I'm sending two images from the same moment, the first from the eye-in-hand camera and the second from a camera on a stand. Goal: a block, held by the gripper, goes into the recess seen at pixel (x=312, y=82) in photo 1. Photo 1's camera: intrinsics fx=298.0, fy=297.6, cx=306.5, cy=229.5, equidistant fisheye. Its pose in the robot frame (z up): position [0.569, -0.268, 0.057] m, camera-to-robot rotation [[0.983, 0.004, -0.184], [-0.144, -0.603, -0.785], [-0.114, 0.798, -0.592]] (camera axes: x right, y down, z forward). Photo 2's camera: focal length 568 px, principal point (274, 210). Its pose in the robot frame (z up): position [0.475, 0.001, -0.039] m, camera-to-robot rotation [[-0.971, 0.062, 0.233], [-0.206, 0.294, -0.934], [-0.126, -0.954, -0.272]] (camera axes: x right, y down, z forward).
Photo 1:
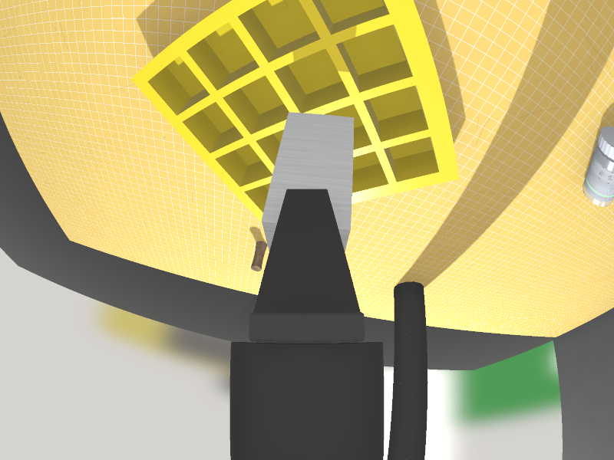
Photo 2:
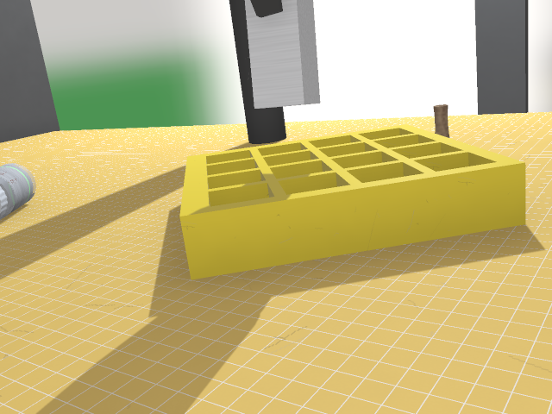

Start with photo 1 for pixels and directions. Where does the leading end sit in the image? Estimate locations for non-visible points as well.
(320, 137)
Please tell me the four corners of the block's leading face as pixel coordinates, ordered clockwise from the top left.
(288, 111), (354, 117), (347, 161), (291, 156)
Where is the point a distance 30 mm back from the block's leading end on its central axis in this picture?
(314, 179)
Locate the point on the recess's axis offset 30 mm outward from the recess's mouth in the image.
(306, 105)
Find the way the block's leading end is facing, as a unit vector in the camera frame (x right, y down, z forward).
[0.12, -0.86, 0.50]
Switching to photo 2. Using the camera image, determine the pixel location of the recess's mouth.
(300, 169)
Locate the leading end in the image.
(288, 106)
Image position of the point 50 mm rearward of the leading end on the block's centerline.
(281, 25)
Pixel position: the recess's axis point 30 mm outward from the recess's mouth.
(294, 121)
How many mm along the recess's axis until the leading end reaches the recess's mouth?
38.4 mm
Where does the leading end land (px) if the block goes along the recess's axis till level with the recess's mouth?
(295, 164)
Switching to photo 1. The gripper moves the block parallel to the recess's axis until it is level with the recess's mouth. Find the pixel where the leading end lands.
(325, 104)
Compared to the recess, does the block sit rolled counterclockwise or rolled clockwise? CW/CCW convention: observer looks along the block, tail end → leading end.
Clockwise
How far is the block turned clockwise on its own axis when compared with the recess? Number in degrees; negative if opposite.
28
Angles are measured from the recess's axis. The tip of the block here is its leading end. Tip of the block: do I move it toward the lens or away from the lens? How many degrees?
Away from the lens, 6°
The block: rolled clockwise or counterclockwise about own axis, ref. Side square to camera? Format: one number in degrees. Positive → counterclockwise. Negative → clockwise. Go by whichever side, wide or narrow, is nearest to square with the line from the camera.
4
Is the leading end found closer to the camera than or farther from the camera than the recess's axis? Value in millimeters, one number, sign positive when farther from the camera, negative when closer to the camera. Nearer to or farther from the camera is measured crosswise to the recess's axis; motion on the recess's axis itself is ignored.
13.6
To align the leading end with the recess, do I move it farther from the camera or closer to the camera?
Closer
